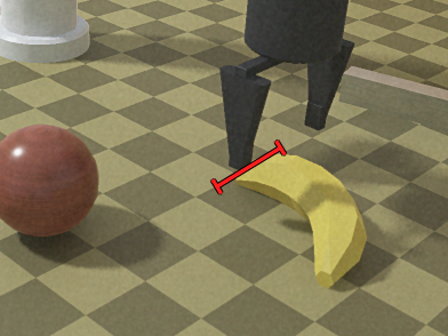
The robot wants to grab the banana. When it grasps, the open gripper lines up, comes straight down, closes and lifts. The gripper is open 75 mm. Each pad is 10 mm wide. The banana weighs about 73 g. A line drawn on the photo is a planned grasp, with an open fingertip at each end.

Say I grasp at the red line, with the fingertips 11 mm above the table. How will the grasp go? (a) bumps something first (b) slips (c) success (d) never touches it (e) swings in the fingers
b
